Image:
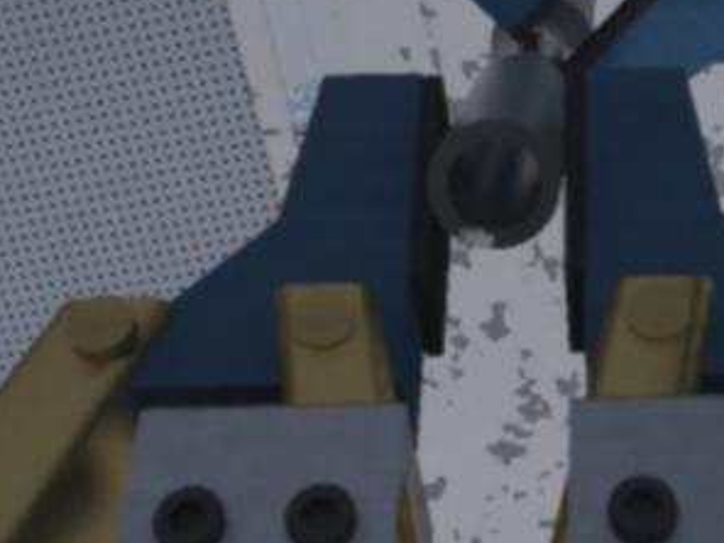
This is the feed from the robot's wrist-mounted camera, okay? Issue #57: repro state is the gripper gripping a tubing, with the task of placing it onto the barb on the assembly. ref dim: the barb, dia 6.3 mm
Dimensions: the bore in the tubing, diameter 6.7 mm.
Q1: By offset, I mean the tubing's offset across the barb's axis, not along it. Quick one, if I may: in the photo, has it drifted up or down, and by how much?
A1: Up, 1 mm
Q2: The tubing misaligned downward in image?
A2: No
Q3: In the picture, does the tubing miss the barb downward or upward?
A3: It misses upward in the picture.
